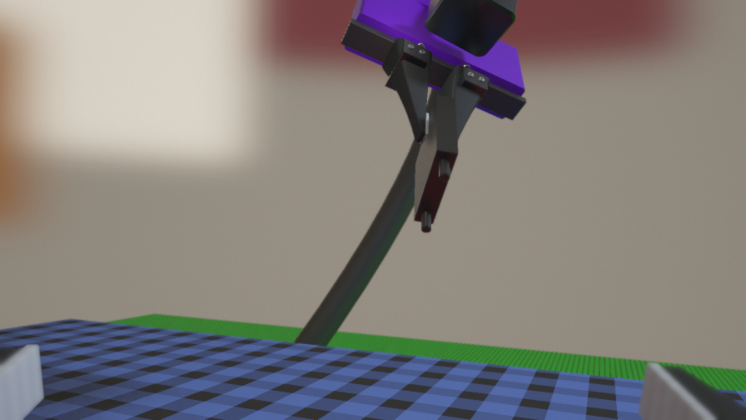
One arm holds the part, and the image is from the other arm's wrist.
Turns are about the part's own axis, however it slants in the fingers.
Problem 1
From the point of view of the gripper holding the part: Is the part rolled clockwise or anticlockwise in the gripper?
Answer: Clockwise
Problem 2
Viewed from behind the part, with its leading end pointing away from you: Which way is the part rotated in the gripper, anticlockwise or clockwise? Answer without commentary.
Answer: Clockwise
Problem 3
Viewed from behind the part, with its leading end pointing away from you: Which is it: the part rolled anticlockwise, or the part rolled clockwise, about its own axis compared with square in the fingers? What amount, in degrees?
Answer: Clockwise, 14 degrees
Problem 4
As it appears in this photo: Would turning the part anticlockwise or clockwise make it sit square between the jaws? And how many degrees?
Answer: Clockwise, 14 degrees
